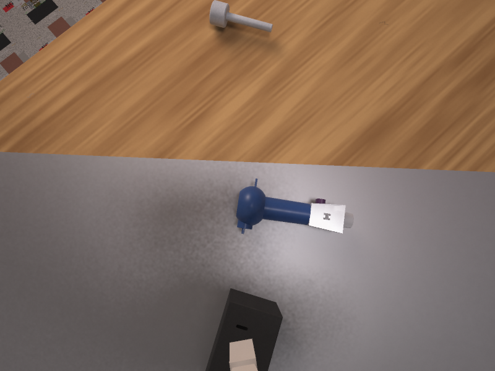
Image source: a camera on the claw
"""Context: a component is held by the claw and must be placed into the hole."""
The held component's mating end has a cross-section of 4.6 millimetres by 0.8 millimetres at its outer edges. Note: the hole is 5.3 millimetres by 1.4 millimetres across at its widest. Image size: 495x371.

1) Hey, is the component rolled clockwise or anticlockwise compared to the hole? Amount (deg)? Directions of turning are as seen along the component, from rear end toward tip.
26° anticlockwise
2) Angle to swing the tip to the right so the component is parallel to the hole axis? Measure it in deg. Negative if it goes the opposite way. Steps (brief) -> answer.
Tip at [241, 341]
20 mm back along its center line: [243, 362]
If it were straight, that would be at [242, 365]
The difference has a component of 1.4 px to the right
At about 3.02 px/mm, that's 1.4 / 3.02 = 0.5 mm
Its rear end leans asin(0.5 / 20) = 1° that way, so its tip points to the left
Answer: 1
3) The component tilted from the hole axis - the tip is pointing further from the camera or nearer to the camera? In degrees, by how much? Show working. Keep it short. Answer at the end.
Tip at [241, 341]
20 mm back along its center line: [243, 362]
If it were straight, that would be at [242, 365]
The difference has a component of 3.2 px nearer to the camera
At about 3.19 px/mm, that's 3.2 / 3.19 = 1.0 mm
Its rear end leans asin(1.0 / 20) = 3° that way, so its tip points further from the camera
Answer: 3° further
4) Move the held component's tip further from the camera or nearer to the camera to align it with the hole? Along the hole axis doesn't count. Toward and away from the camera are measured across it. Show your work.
Tip at [241, 341], hole at [241, 327]
Gap along the axis ≈ 11.9 mm
Pushed straight in, it lands at [241, 330]
Its miss has a component of 2.5 px further from the camera
Scale that way ≈ 2.39 px/mm
Offset = 2.5 / 2.39 = 1.0 mm
Answer: nearer
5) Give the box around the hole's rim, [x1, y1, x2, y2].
[236, 324, 247, 330]
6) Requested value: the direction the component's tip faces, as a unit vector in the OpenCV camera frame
[-0.05, 0.16, 0.99]
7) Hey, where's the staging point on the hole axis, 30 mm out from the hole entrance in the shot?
[243, 359]
